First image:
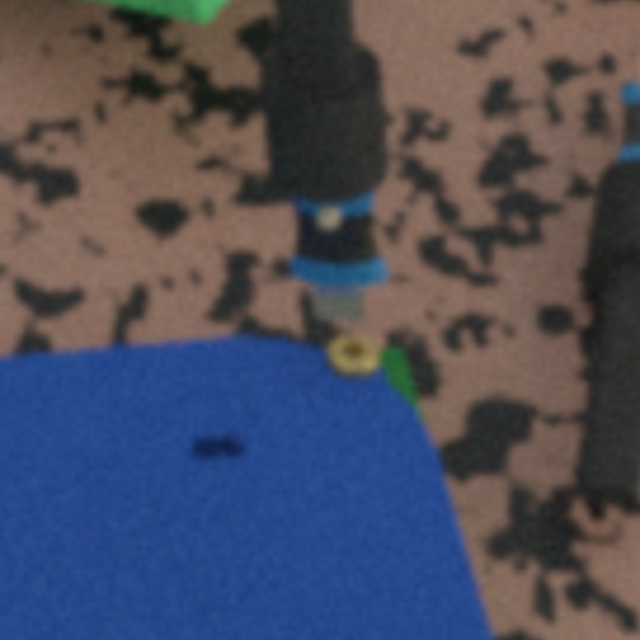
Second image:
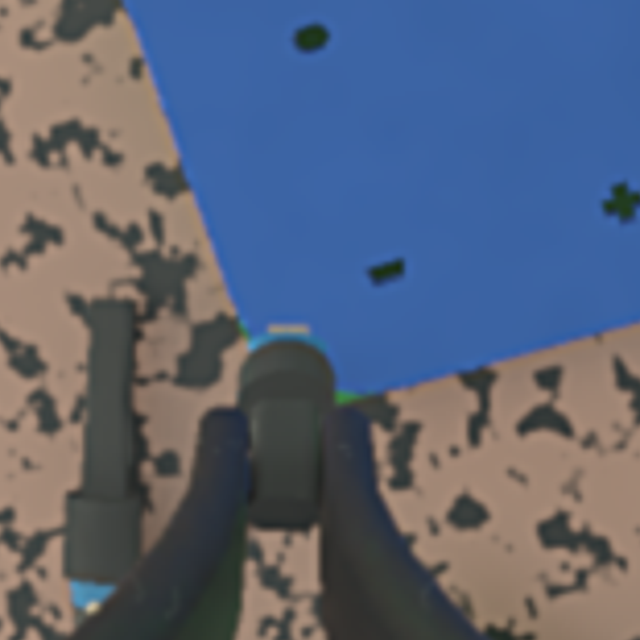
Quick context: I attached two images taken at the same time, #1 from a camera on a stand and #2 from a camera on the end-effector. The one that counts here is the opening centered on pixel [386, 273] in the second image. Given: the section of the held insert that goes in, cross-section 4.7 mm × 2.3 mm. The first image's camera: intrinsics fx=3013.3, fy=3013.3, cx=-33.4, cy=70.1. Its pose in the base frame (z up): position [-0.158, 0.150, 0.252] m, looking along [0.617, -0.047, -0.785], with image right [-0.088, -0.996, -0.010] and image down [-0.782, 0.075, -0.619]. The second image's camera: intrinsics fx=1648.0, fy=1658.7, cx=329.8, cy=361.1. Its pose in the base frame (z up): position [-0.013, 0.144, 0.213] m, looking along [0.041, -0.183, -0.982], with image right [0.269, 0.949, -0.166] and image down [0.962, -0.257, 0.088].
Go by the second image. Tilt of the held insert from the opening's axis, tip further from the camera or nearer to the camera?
further
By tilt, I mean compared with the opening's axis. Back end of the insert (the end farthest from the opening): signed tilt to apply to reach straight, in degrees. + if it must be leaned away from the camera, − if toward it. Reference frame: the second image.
3°
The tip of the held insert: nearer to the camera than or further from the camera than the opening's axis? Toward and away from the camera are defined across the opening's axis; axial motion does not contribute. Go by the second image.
further
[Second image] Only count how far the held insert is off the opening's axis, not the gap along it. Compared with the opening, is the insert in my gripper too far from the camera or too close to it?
It's too far from the camera.
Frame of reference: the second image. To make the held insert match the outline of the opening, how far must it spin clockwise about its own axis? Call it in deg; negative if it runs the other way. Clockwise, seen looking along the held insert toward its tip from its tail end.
-20
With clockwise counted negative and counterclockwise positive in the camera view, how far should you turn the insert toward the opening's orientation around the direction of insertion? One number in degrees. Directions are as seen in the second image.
+20°
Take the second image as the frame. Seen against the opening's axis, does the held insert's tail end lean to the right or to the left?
right
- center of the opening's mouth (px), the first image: (218, 446)
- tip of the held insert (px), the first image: (342, 312)
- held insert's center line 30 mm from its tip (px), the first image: (317, 51)
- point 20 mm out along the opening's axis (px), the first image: (221, 287)
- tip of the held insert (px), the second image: (288, 335)
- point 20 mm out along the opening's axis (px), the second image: (376, 320)
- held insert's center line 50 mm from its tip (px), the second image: (284, 498)
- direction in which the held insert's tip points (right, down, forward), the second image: [-0.02, -0.30, 0.95]
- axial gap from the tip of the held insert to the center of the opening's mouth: 15.7 mm
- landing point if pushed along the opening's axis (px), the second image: (302, 297)
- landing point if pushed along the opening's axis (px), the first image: (335, 436)
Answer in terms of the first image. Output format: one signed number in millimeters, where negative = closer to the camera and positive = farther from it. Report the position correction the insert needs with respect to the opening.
-2.2
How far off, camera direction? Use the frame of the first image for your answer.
2.2 mm too far from the camera.
